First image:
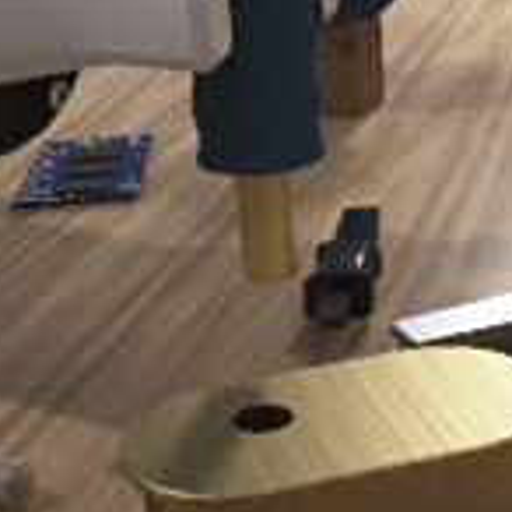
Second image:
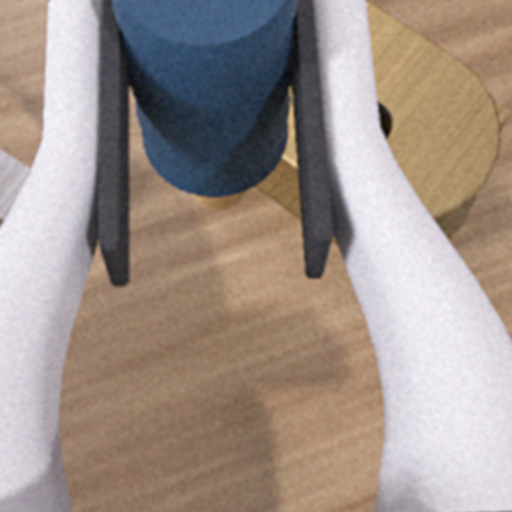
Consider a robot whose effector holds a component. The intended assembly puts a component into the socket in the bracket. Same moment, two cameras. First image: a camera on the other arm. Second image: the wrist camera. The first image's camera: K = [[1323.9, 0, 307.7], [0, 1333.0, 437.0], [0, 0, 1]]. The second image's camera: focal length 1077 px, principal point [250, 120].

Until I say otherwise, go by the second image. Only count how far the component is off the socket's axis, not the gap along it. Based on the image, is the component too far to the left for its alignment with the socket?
Yes

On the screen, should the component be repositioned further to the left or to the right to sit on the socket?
It should be repositioned further to the right.

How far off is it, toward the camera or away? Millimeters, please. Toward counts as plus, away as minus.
+18 mm

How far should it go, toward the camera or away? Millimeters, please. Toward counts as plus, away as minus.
-18 mm
